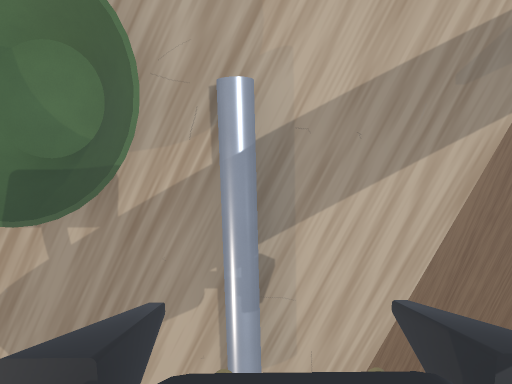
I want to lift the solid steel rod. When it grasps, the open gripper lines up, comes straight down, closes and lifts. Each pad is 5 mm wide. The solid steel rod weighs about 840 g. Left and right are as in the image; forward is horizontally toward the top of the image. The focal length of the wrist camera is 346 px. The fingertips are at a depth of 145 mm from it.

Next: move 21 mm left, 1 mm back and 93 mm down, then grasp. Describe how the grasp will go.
It slips out of the fingers as they lift.

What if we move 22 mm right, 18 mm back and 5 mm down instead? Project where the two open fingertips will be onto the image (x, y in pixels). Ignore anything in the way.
(220, 341) and (435, 339)

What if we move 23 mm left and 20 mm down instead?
(127, 288) and (326, 286)

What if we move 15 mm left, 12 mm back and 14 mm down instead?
(141, 318) and (346, 316)
